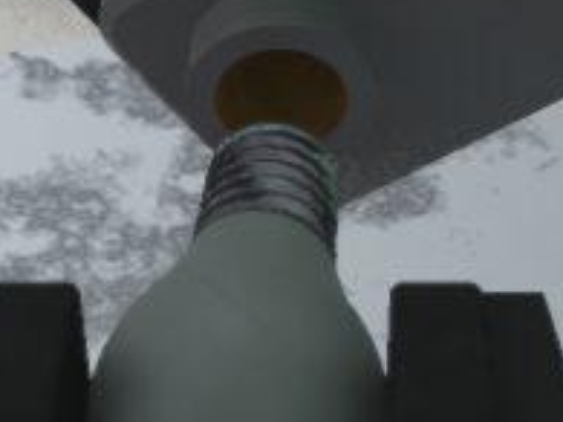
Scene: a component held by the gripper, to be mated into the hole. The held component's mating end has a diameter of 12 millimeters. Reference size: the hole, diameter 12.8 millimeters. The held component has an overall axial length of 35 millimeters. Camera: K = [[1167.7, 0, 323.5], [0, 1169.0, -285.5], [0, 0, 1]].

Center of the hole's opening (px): (281,100)
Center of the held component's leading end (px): (274,176)
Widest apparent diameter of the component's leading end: 130 px
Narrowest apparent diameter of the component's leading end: 111 px
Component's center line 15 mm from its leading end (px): (255,305)
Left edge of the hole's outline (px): (213,98)
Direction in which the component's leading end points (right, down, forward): [0.06, -0.27, 0.96]
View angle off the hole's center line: 44.5°

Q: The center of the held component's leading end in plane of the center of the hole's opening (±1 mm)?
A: No
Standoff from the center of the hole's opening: 9.1 mm
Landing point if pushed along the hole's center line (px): (277,100)
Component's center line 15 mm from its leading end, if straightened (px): (267,333)
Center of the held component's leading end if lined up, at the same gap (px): (278,177)

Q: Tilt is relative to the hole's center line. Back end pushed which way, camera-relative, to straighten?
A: Away from the camera.

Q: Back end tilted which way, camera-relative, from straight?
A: Toward the camera.
